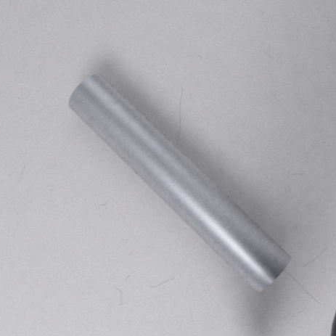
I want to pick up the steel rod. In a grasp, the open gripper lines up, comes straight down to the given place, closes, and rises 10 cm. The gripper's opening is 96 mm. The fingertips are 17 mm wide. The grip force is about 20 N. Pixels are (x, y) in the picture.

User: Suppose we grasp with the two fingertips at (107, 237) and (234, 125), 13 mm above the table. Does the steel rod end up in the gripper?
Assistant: Yes
